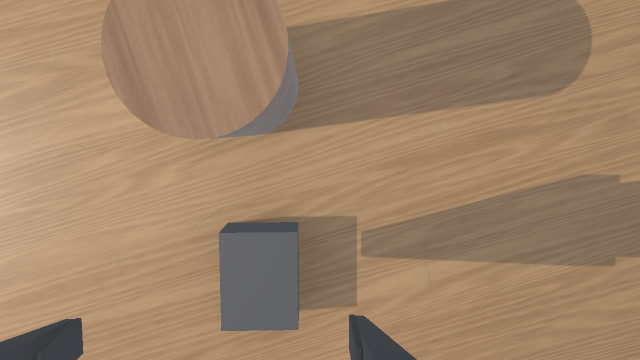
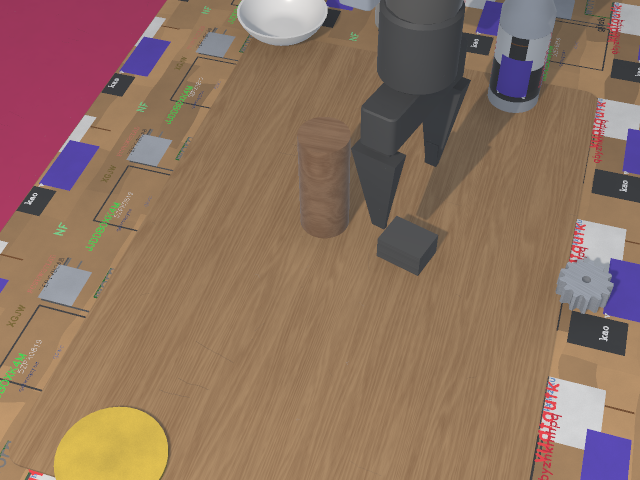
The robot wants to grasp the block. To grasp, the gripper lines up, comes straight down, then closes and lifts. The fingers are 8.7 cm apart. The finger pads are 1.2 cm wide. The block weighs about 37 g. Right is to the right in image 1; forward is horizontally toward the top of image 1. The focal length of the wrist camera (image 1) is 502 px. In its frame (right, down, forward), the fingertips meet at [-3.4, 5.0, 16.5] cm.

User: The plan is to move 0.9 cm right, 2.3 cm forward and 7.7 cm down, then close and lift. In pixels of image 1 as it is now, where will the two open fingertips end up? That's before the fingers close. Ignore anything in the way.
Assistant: [172, 223] and [355, 221]

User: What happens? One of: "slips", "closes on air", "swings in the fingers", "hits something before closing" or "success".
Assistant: success

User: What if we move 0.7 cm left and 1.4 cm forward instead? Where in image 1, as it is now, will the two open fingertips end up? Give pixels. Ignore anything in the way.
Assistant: [60, 293] and [329, 290]
